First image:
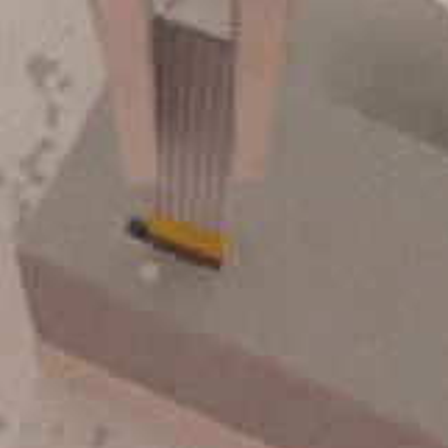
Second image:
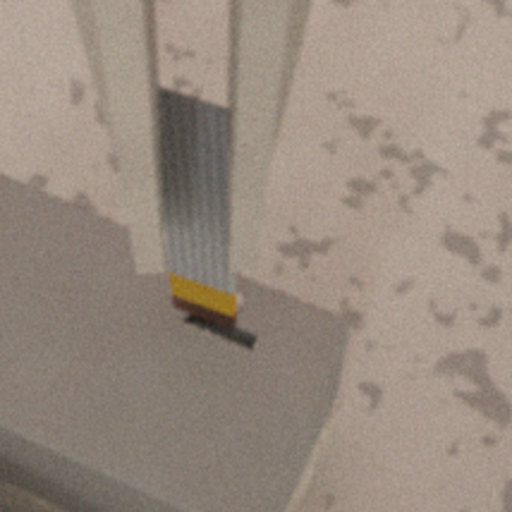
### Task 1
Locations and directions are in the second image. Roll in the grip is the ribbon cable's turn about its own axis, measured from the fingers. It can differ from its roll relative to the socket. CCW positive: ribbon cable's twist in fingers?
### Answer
-23°
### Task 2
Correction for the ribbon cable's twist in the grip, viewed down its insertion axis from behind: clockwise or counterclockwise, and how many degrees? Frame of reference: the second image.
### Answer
Counterclockwise 23°
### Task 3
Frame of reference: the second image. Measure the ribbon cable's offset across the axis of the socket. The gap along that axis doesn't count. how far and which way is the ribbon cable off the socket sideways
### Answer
2.0 mm left
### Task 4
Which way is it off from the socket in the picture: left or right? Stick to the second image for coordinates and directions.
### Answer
Left
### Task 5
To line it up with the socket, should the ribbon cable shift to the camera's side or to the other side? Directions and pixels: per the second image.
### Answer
the camera's side
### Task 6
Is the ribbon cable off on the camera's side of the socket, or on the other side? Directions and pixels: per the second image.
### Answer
the other side
